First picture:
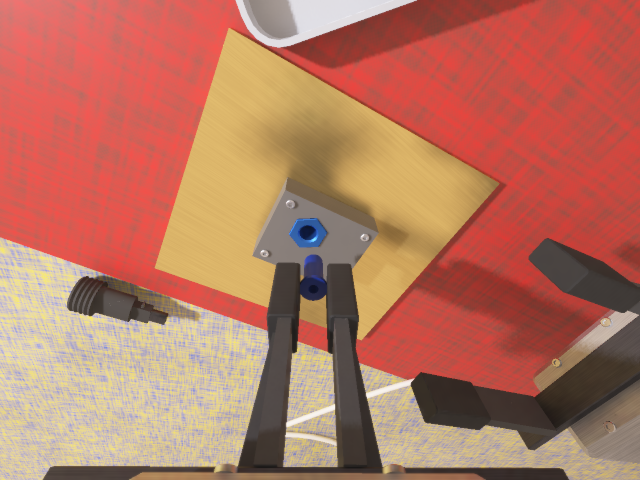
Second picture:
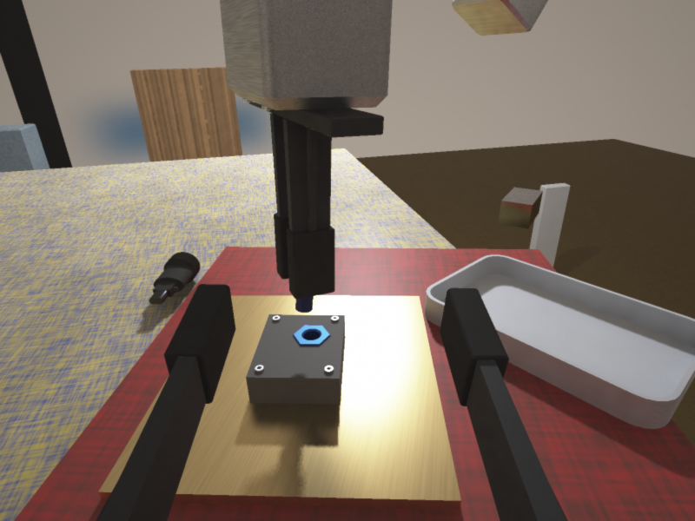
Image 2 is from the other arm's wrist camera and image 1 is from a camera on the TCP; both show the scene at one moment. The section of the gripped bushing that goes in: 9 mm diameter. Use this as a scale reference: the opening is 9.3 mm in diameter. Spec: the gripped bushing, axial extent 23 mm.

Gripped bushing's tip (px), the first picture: (313, 262)
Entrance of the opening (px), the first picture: (308, 233)
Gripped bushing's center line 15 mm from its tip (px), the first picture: (313, 278)
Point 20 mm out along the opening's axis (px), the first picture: (307, 256)
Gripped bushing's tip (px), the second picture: (304, 308)
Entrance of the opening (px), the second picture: (311, 334)
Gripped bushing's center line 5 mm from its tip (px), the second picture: (304, 300)
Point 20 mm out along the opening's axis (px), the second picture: (309, 303)
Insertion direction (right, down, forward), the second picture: [0.02, 0.90, 0.44]
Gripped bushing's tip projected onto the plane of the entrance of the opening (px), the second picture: (306, 339)
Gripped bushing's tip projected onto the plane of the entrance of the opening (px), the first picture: (313, 240)

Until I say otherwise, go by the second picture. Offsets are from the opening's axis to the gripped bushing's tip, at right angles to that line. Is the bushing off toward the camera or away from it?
toward

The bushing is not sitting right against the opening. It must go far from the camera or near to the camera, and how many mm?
Far from the camera, by 4.1 mm.

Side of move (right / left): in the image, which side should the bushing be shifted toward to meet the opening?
Right

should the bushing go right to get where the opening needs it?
yes

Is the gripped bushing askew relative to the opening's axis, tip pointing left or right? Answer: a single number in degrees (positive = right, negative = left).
-7

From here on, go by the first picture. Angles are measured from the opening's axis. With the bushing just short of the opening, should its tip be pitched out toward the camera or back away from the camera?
Out toward the camera

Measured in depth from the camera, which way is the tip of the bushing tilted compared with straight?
Away from the camera

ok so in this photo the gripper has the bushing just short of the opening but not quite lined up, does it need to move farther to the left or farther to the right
farther to the left

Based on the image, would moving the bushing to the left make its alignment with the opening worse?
No
